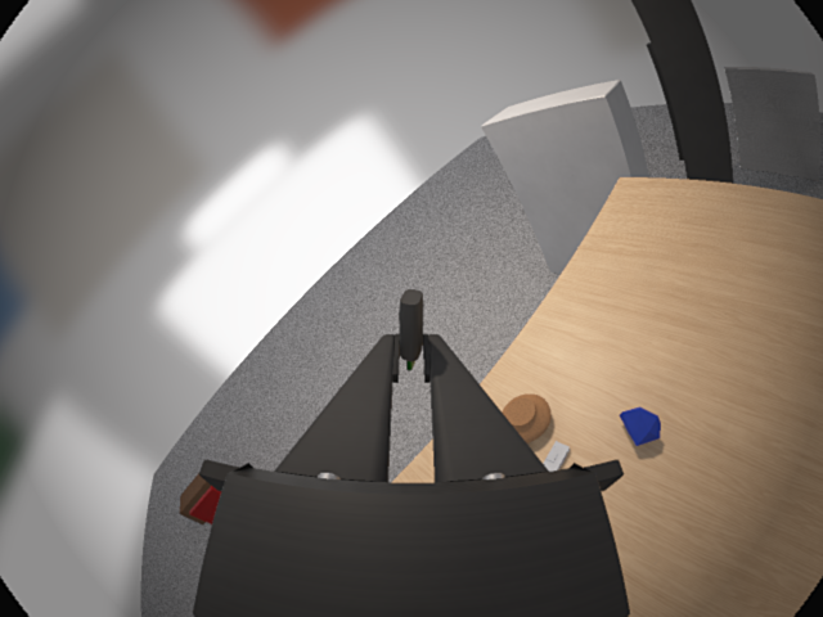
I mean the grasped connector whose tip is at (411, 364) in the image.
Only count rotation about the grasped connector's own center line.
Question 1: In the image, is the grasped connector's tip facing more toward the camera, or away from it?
away

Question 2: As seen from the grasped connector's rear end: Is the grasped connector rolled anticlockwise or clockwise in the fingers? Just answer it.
clockwise
